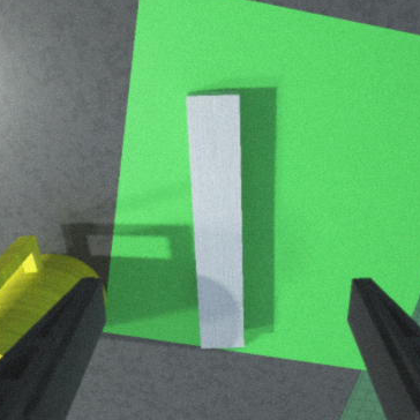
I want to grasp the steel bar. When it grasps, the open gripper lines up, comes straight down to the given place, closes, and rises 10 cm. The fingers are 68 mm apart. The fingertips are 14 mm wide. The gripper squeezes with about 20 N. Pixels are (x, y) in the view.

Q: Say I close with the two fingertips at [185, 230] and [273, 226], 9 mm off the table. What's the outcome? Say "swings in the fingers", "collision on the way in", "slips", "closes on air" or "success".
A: success
